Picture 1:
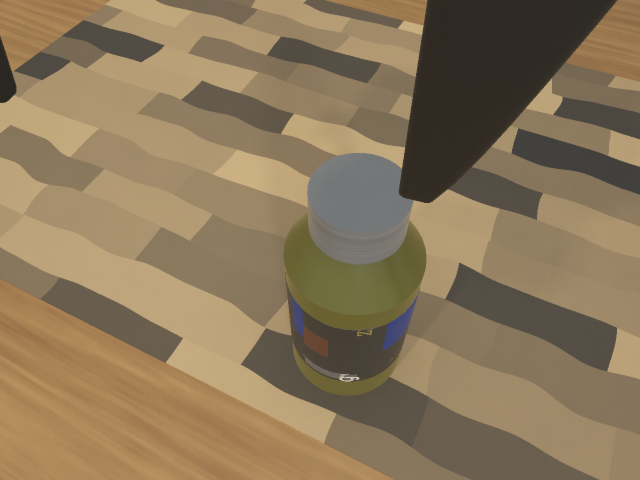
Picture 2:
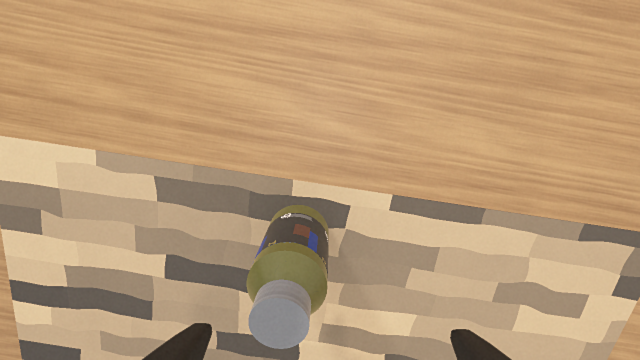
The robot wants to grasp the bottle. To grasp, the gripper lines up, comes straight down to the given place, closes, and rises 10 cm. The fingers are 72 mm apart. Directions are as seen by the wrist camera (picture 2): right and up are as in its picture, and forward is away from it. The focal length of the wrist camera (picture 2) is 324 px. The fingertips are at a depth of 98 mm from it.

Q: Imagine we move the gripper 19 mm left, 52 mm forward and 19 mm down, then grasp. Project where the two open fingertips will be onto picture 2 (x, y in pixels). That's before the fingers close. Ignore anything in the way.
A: (208, 317) and (363, 321)

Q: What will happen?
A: It's held firmly, and lifts cleanly.

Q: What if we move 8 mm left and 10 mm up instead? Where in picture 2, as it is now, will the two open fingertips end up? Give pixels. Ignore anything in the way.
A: (186, 295) and (424, 300)

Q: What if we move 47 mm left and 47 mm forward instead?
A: (142, 281) and (301, 284)

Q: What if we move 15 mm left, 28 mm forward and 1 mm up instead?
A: (197, 294) and (382, 298)

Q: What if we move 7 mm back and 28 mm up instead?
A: (203, 242) and (461, 246)

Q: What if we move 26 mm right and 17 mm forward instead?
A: (299, 307) and (504, 311)

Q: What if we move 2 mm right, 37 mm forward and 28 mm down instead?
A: (247, 354) and (420, 359)

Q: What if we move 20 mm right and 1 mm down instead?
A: (278, 333) and (518, 338)
